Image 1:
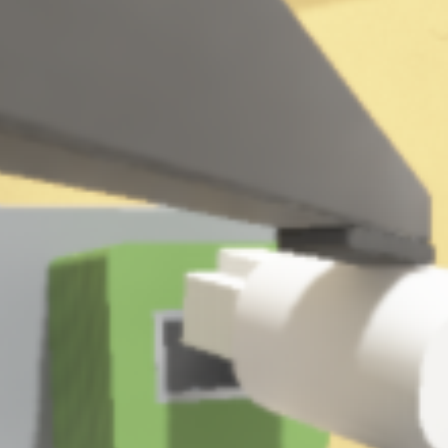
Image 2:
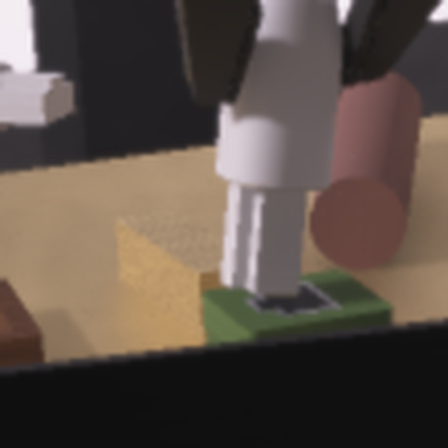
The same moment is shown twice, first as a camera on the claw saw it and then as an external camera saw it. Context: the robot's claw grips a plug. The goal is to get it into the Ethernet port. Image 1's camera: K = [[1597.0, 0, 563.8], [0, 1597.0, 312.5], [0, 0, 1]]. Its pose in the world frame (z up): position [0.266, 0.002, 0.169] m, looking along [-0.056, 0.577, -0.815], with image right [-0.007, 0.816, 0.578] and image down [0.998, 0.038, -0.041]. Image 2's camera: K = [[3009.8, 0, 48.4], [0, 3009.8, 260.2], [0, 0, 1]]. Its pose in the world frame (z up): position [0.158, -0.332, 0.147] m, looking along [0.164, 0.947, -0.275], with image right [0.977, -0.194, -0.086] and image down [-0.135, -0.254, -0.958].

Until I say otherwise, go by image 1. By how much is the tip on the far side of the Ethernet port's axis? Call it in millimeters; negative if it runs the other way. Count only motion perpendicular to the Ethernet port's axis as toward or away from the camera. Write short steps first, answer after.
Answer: Image 1: tip at [237, 306], Ethernet port at [222, 353]
Image 2: tip at [263, 287], Ethernet port at [295, 299]
Let g be the gap along the axis, d the offset away from image 1's camera, and s the offset downward in image 1
s ≈ -4.4 mm
In image 1 it looks 1.6 mm out along the axis: 0.4 g + 0.92 d + 0.03 s = 1.6
In image 2 it looks 2.0 mm out along the axis: 0.96 g + 0.27 d + 0.1 s = 2.0
Solving: g = 2.3 mm, d = 0.9 mm
Answer: 0.9

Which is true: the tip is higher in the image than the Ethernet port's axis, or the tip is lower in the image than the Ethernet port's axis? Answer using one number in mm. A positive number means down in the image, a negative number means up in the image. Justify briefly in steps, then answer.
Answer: Tip at [237, 306], Ethernet port at [222, 353]
Gap along the axis ≈ 2.3 mm
Pushed straight in, it lands at [227, 307]
Its miss has a component of 45.2 px up in the image
Scale that way ≈ 10.2 px/mm
Offset = 45.2 / 10.2 = 4.4 mm
Answer: -4.4

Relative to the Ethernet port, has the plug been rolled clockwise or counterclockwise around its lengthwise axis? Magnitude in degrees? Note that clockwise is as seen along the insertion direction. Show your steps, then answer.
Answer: Across its tip, its midline runs from [235, 351] to [240, 261]
Matched to the Ethernet port, that would run from [235, 351] to [239, 261]
So it's rolled about 1° clockwise
Answer: Clockwise, 1°

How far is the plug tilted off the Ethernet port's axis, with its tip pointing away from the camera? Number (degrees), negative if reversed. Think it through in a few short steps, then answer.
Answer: Tip at [237, 306]
30 mm back along its center line: [410, 357]
If it were straight, that would be at [388, 290]
The difference has a component of 19.7 px farther from the camera
At about 10.64 px/mm, that's 19.7 / 10.64 = 1.9 mm
Its rear end leans asin(1.9 / 30) = 4° that way, so its tip points closer to the camera
Answer: -4
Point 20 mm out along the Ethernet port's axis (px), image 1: [315, 349]
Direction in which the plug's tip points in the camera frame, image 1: [-0.63, -0.14, 0.76]
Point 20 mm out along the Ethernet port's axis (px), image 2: [286, 163]
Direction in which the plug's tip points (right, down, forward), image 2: [-0.08, 0.98, 0.16]
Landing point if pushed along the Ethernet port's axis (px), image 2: [264, 303]

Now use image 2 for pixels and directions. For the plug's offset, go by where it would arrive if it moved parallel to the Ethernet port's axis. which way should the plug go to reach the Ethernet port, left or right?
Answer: right

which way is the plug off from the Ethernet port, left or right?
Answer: left

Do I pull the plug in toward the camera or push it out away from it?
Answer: Push it out away from the camera, 0.7 mm.
